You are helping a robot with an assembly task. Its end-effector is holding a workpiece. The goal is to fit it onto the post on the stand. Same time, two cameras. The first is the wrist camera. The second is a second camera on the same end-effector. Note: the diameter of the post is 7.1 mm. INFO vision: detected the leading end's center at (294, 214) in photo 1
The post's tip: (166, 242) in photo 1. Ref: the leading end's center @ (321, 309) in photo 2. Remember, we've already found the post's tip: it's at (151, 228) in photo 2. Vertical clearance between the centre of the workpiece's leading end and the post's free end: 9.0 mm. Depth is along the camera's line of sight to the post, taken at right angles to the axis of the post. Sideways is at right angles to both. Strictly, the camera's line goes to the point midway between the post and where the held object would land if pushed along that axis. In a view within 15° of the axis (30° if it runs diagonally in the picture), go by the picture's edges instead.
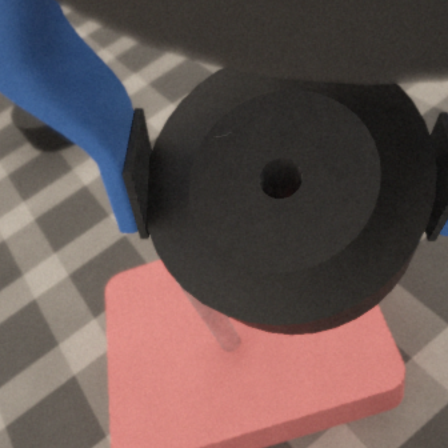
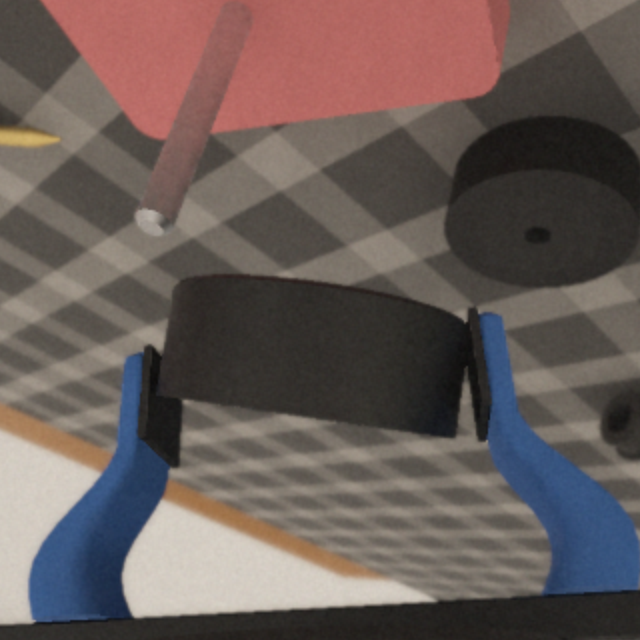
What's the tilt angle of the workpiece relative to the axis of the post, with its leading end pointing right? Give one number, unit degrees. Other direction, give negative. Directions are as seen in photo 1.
7
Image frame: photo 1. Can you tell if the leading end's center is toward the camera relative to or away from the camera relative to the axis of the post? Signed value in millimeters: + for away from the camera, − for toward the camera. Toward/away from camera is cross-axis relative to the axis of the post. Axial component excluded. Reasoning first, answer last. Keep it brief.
Photo 1: leading end at (294, 214), post at (166, 242)
Photo 2: leading end at (321, 309), post at (151, 228)
Let g be the gap along the axis, d the offset away from photo 1's camera, and s the offset to the right in photo 1
s ≈ 28.4 mm
In photo 1 it looks -8.8 mm out along the axis: 0.71 g + 0.69 d - 0.12 s = -8.8
In photo 2 it looks 1.0 mm out along the axis: 0.86 g - 0.31 d - 0.42 s = 1.0
Solving: g = 8.9 mm, d = -17.0 mm
Answer: -17.0
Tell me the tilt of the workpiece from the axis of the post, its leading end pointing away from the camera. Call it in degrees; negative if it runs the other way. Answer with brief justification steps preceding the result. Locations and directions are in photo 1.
Leading end at (294, 214)
10 mm back along its center line: (287, 196)
If it were straight, that would be at (285, 179)
The difference has a component of 13.6 px toward the camera
At about 3.9 px/mm, that's 13.6 / 3.9 = 3.5 mm
Its tail end leans asin(3.5 / 10) = 20° that way, so its leading end points away from the camera
Answer: 20
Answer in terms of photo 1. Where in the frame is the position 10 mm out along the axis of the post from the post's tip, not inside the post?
(149, 214)
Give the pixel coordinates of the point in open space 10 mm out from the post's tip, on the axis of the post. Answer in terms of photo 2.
(132, 274)
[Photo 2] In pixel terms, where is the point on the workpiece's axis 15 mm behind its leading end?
(308, 397)
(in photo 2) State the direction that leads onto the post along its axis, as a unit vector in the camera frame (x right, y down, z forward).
[0.24, -0.88, 0.40]
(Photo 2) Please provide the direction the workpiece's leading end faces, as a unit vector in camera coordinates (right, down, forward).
[0.15, -0.99, 0.05]
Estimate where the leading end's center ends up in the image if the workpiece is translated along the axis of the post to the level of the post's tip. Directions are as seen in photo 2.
(333, 265)
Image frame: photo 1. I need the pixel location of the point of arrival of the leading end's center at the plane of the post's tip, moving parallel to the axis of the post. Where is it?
(301, 241)
